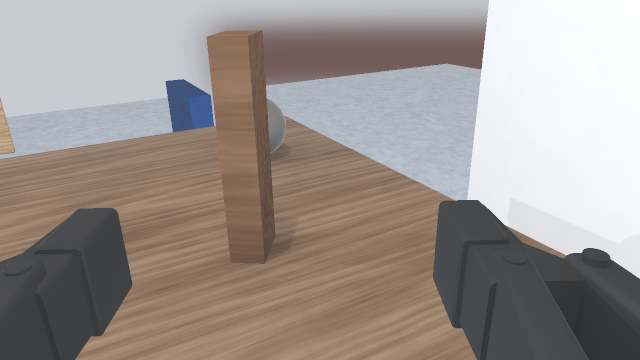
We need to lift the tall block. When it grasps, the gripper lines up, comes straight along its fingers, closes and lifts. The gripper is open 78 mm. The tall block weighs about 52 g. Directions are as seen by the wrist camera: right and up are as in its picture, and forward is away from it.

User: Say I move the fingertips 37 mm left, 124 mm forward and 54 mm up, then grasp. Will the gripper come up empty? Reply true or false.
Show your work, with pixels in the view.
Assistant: Open fingertips: [154, 109] and [305, 106]
Their height above the table: 91 mm
Way in: clear.
The fingers overlap it by 6 mm from their tips.
Width at the pads: 20 mm
Once gripped, the pads press on it head-on.
Weight: about 52 g
Center of mass: [245, 150]
The pads can hold that.
Answer: false
